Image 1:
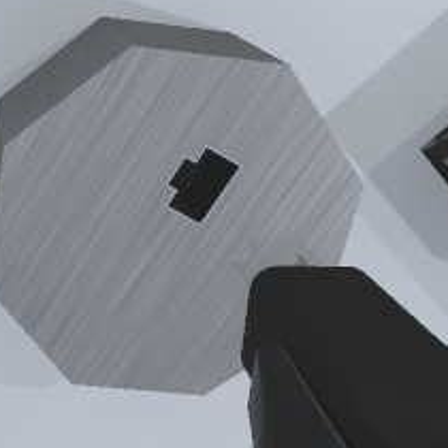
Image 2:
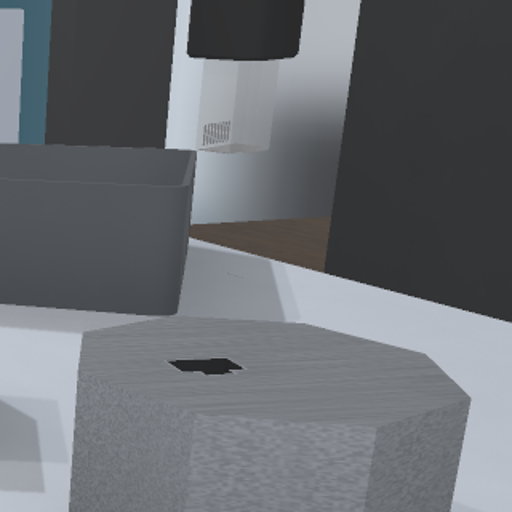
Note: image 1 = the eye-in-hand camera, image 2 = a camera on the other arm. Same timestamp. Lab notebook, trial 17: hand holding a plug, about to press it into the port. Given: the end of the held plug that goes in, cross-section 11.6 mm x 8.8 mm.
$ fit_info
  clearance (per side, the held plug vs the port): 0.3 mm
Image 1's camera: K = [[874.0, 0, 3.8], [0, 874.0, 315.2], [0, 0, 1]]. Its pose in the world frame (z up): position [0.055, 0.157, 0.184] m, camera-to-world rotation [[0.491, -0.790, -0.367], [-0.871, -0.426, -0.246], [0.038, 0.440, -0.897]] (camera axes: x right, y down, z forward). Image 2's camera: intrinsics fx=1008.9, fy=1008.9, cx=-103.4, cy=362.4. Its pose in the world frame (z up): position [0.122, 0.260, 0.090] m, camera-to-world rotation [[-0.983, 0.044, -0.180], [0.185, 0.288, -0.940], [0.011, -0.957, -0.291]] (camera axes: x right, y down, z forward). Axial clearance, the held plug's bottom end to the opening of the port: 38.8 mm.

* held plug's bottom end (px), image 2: (231,148)
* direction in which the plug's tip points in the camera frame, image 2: [0.01, 0.93, 0.35]
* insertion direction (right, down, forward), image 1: [-0.04, -0.44, 0.90]

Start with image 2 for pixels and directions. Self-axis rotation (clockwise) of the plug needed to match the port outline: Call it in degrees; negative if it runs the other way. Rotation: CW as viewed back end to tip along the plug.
29

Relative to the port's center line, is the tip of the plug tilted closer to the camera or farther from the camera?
farther
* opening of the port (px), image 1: (203,186)

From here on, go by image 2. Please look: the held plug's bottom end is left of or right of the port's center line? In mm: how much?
right, 1 mm
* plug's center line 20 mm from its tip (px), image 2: (245,25)
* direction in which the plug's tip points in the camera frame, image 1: [0.00, -0.39, 0.92]
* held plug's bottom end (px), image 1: (268,278)
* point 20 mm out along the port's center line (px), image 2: (216,256)

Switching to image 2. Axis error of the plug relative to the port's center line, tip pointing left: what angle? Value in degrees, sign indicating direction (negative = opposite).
0
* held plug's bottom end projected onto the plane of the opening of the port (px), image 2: (209,364)
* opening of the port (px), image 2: (205,365)
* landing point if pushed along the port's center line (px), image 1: (200,190)
